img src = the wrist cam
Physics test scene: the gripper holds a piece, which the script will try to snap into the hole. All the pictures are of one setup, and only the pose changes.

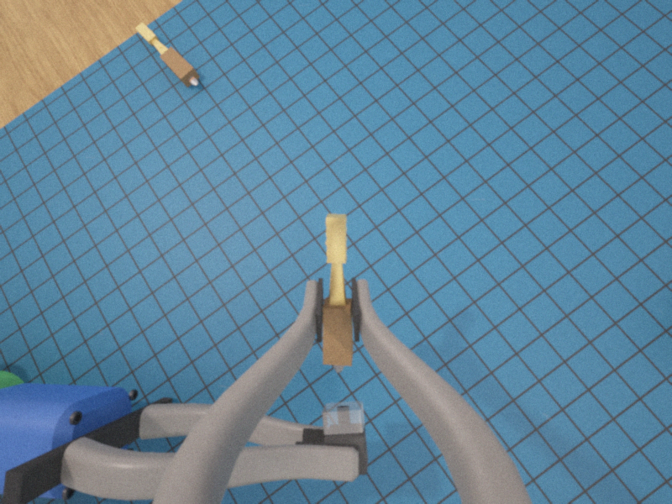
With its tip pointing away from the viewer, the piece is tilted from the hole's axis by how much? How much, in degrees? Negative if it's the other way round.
+31

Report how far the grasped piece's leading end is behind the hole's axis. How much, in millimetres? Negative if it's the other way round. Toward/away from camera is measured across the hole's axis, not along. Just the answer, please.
-1
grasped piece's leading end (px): (338, 372)
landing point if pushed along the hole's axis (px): (342, 407)
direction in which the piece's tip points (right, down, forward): [0.02, 0.92, 0.40]

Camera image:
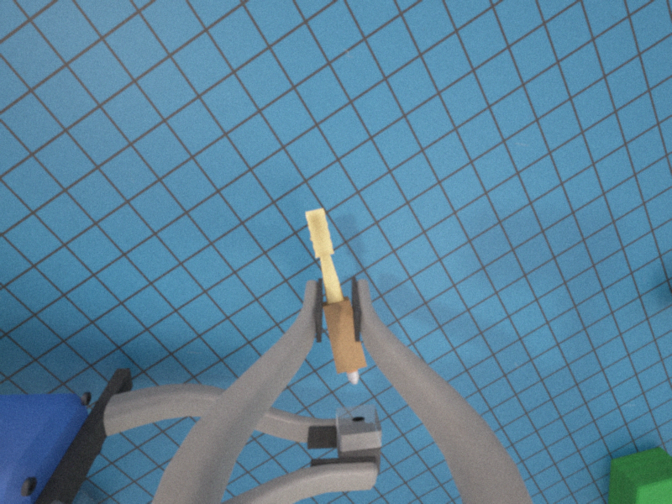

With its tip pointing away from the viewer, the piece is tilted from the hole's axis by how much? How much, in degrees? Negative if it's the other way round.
-17

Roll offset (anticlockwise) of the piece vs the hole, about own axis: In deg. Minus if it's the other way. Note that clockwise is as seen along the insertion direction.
-1

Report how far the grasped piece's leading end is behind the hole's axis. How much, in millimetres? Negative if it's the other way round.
+5
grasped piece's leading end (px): (355, 383)
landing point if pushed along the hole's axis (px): (354, 408)
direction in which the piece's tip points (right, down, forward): [0.23, 0.97, 0.09]

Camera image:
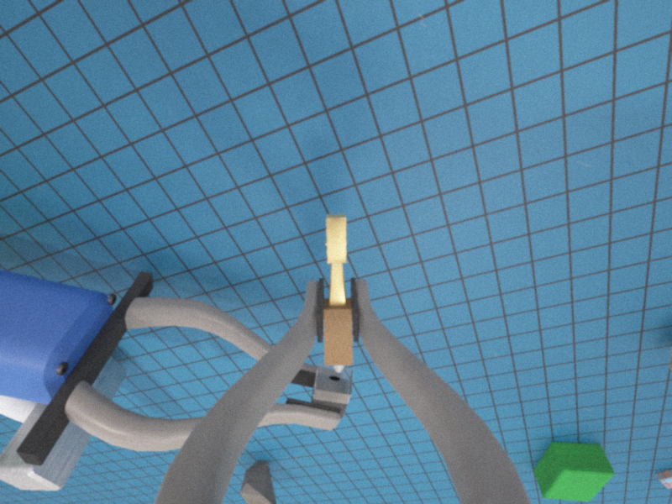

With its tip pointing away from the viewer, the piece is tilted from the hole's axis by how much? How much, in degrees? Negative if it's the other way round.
-15

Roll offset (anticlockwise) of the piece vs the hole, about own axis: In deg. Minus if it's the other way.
+3

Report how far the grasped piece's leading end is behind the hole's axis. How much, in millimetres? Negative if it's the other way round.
-3
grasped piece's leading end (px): (338, 372)
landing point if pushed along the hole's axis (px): (334, 384)
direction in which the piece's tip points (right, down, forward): [0.02, 0.92, 0.40]

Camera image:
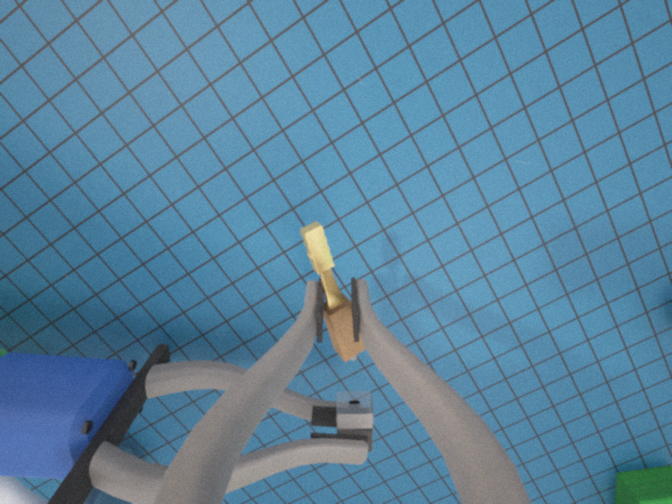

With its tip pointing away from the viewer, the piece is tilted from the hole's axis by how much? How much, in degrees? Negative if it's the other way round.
+11

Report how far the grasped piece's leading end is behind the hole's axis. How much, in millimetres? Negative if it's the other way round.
+5
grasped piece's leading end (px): (354, 359)
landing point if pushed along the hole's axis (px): (354, 393)
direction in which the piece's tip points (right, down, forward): [0.24, 0.80, 0.54]
